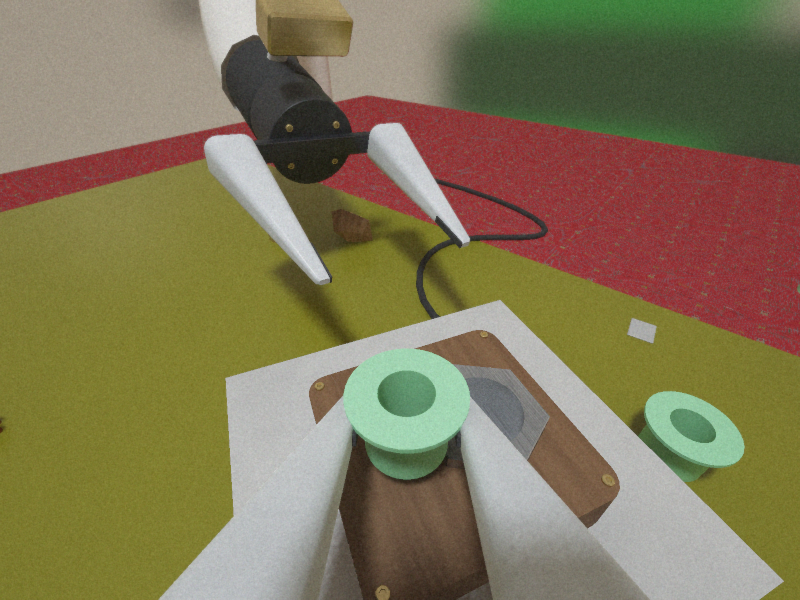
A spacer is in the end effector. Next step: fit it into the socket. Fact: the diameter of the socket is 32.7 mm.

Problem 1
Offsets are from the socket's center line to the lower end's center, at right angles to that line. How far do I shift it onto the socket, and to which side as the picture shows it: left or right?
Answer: 27.5 mm to the right
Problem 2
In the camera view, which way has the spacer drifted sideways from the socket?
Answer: To the left
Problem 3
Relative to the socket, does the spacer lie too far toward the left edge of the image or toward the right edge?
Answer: It lies too far toward the left edge.
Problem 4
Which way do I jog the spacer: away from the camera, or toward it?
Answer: away
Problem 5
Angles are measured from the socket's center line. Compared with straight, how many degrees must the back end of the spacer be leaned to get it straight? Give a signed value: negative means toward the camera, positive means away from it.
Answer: -2°
